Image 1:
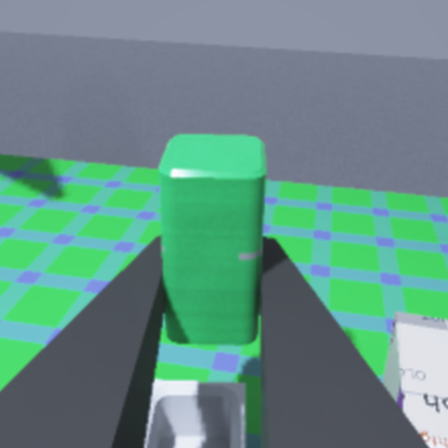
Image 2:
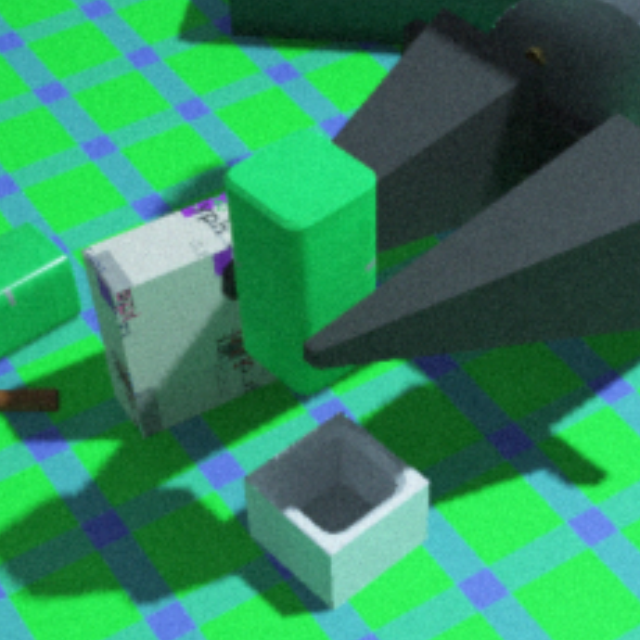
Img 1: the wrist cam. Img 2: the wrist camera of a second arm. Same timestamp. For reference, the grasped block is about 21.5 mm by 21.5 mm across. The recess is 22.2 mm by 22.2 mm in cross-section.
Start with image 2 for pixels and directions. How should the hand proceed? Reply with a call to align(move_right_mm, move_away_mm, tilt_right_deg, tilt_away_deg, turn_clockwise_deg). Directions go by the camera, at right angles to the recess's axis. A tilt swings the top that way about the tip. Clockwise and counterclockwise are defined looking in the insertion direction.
align(3.9, -4.7, 0, 0, 0)
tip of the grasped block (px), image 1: x=213, y=316
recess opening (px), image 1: x=190, y=423
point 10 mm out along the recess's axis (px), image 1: x=190, y=396
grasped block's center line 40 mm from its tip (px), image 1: x=214, y=167
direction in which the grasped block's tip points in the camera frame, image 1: [-0.03, 0.91, 0.40]
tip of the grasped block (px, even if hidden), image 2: x=310, y=348
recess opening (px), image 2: x=335, y=479
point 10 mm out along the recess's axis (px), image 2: x=334, y=450
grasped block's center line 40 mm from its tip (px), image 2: x=300, y=190
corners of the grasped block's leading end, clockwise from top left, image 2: x=243, y=347, x=314, y=301, x=377, y=349, x=305, y=398
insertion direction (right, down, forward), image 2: [0.01, 0.57, 0.82]
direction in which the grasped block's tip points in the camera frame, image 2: [0.01, 0.57, 0.82]
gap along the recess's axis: 37 mm
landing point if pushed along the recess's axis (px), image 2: x=317, y=464
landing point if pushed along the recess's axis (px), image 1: x=213, y=423
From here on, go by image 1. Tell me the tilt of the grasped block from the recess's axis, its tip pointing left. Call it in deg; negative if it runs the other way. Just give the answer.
0.0
